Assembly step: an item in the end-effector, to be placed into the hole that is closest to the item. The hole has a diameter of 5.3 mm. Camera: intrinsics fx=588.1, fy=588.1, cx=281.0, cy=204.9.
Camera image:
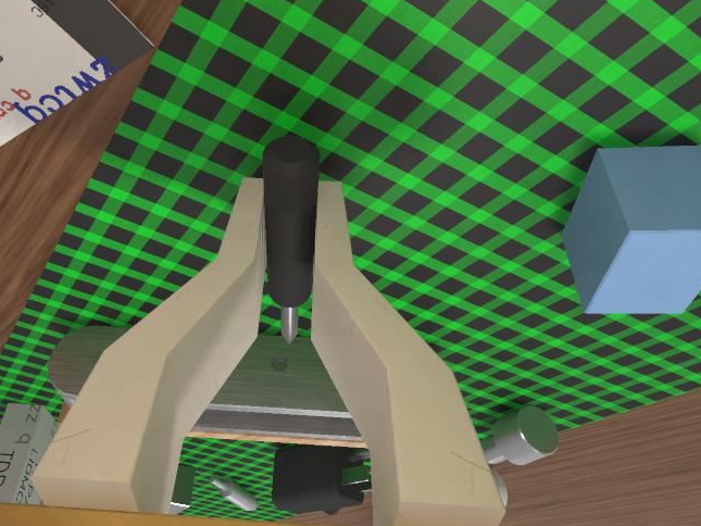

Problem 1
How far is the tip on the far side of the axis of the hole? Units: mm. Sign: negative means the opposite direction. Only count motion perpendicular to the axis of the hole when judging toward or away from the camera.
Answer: -0.2
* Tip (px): [289, 342]
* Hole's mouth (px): [279, 364]
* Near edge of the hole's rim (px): [279, 371]
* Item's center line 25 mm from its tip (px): [289, 301]
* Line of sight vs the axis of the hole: 25°
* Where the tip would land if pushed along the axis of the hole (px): [289, 364]
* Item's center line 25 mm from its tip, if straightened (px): [289, 301]
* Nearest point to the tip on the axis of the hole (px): [279, 342]
